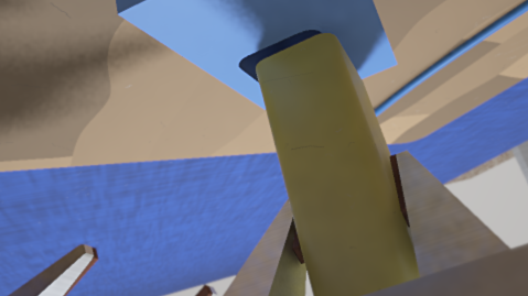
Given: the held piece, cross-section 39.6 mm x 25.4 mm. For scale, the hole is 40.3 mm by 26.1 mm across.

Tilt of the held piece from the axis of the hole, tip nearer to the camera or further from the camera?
Further

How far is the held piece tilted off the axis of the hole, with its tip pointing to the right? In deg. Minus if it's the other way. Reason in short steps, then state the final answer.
Tip at (314, 77)
50 mm back along its center line: (364, 230)
If it were straight, that would be at (365, 232)
The difference has a component of 0.6 px to the left
At about 3.68 px/mm, that's 0.6 / 3.68 = 0.2 mm
Its back end leans asin(0.2 / 50) = 0° that way
Final answer: 0

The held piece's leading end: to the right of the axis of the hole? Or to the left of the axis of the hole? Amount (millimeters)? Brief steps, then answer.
Tip at (314, 77), hole at (299, 70)
Gap along the axis ≈ 3.6 mm
Pushed straight in, it lands at (311, 67)
Its miss has a component of 12.3 px to the right
Scale that way ≈ 3.14 px/mm
Offset = 12.3 / 3.14 = 3.9 mm
Final answer: Right, 3.9 mm

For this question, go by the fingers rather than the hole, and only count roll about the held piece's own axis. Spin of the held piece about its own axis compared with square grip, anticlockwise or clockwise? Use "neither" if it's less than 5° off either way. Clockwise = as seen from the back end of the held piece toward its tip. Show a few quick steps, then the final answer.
Across its tip, its midline runs from (278, 92) to (351, 61)
Square in the fingers, that would run from (278, 92) to (351, 61)
So it's rolled about 0°
Final answer: neither

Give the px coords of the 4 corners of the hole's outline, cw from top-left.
(231, 62), (316, 24), (352, 76), (286, 103)

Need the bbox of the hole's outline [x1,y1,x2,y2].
[231, 24, 352, 103]

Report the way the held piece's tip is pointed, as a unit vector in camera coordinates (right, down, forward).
[-0.28, -0.86, 0.43]
